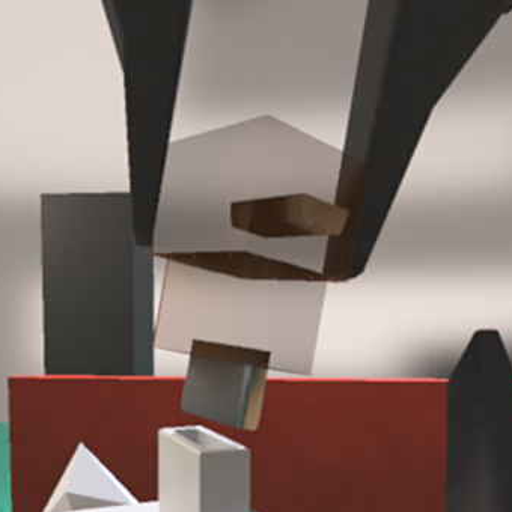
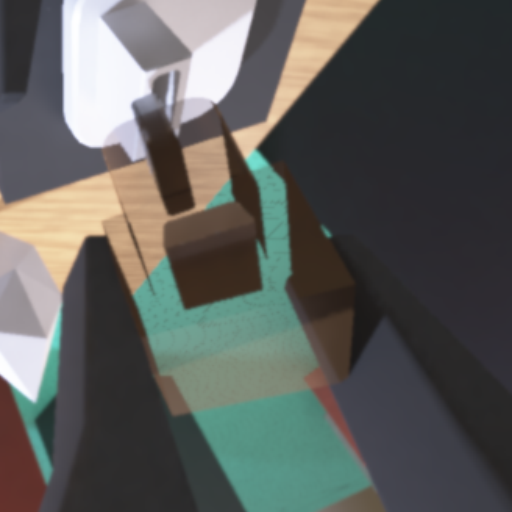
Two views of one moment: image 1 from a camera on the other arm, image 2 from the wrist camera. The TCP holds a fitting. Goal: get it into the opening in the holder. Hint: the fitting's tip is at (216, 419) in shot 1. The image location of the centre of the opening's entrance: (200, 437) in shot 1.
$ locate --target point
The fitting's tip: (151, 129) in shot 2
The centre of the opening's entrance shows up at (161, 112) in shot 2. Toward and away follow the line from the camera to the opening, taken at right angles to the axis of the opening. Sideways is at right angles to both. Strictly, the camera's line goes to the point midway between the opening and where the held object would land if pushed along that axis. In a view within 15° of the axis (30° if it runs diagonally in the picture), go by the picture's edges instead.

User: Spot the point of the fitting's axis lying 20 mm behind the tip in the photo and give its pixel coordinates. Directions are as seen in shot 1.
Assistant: (235, 313)
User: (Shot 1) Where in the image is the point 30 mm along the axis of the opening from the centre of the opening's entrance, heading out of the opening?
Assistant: (200, 274)
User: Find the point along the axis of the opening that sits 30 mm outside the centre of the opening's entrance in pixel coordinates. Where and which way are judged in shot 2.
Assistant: (247, 224)
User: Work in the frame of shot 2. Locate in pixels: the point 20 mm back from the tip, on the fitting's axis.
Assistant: (184, 206)
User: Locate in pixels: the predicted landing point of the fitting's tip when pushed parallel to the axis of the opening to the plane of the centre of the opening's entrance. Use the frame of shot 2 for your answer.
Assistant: (144, 119)
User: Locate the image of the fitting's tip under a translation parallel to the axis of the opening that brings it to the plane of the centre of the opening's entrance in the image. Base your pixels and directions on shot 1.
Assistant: (216, 436)
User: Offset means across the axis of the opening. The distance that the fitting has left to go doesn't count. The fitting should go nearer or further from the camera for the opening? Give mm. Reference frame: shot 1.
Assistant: Nearer, 1.4 mm.
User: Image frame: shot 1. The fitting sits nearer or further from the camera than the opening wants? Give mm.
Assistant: Further, 1.4 mm.
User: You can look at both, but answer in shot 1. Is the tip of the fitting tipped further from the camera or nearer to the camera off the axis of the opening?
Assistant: Nearer
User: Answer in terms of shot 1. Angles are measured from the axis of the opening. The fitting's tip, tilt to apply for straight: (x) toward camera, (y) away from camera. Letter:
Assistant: y
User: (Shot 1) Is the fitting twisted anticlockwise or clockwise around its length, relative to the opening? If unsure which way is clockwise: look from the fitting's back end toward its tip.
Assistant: Anticlockwise
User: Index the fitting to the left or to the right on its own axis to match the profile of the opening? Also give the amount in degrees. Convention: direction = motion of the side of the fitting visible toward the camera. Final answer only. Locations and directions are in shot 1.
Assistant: 15° left
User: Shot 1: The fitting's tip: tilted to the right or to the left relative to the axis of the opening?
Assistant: Left
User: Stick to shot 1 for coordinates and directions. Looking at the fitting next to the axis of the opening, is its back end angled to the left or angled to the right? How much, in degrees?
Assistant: 10° right
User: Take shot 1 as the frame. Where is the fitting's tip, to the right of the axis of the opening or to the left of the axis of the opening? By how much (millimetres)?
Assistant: 3.0 mm right
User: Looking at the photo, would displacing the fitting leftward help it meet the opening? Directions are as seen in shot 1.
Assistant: Yes
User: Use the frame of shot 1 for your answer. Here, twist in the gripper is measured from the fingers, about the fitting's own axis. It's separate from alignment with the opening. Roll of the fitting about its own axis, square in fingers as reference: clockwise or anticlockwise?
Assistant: Anticlockwise
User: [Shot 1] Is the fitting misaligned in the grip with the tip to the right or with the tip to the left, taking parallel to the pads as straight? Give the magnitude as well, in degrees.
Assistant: 0°
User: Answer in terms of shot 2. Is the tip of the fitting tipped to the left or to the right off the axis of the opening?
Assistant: Right
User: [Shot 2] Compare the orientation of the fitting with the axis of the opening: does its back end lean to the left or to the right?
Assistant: Left
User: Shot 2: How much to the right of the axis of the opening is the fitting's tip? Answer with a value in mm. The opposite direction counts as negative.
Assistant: -3.0
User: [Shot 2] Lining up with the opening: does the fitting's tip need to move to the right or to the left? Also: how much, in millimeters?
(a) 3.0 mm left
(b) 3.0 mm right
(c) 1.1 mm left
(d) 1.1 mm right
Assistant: b
